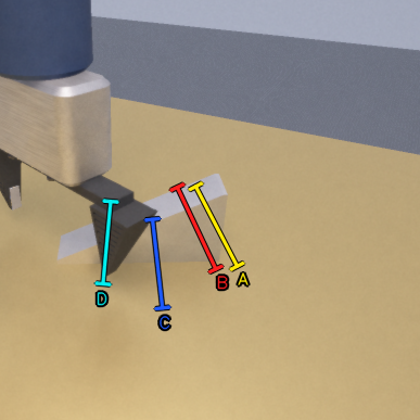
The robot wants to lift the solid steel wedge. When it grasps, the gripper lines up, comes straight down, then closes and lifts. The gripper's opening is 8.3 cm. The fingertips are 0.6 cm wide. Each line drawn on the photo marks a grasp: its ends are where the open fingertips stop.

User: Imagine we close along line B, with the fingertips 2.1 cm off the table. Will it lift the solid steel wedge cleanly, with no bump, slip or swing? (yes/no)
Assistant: yes
